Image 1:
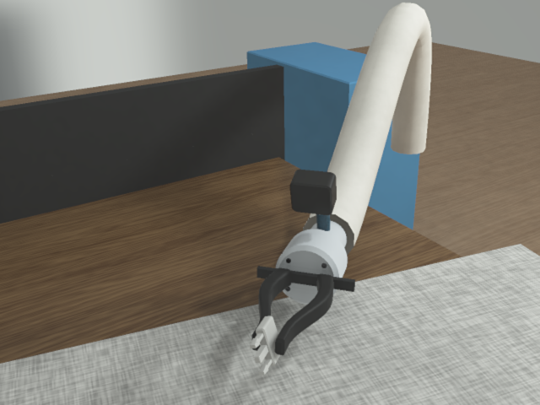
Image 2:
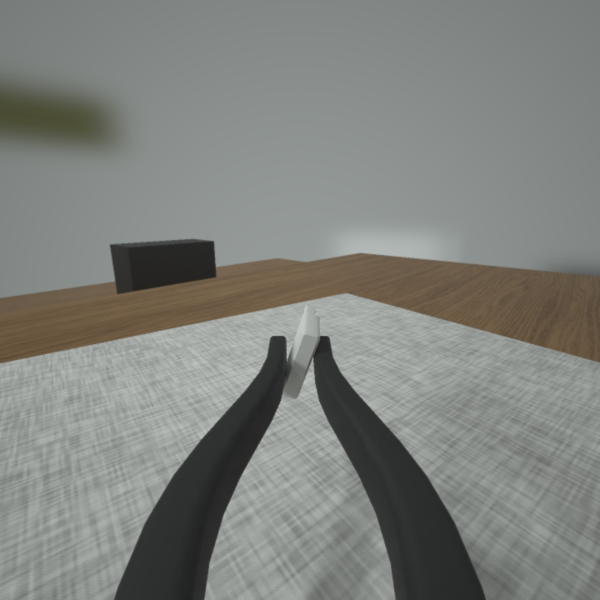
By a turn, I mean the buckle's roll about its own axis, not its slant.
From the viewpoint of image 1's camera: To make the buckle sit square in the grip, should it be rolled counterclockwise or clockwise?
clockwise
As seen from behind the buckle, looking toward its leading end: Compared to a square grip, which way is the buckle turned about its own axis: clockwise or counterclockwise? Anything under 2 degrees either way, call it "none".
clockwise
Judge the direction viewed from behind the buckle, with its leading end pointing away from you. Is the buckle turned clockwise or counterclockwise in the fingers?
clockwise
